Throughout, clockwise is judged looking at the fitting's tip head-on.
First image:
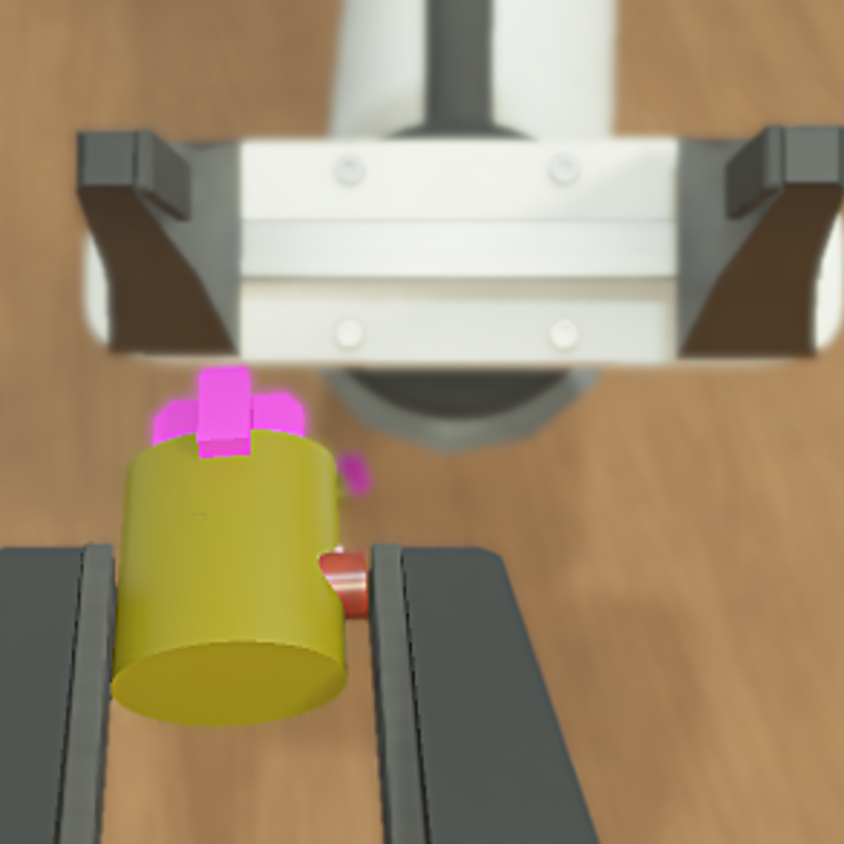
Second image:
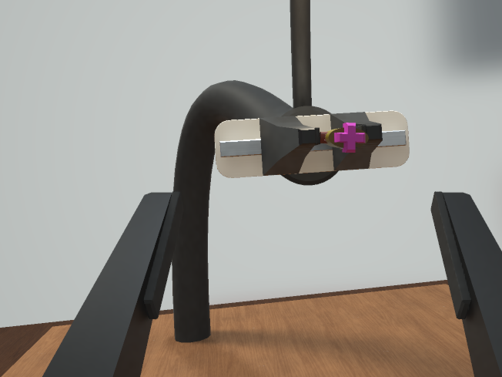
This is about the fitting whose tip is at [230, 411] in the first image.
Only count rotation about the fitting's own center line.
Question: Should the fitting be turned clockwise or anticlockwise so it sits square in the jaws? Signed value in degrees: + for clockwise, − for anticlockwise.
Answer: -4.8

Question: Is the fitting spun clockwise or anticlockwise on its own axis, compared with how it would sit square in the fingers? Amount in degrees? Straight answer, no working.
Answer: 4.8° clockwise

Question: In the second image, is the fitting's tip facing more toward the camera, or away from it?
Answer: toward
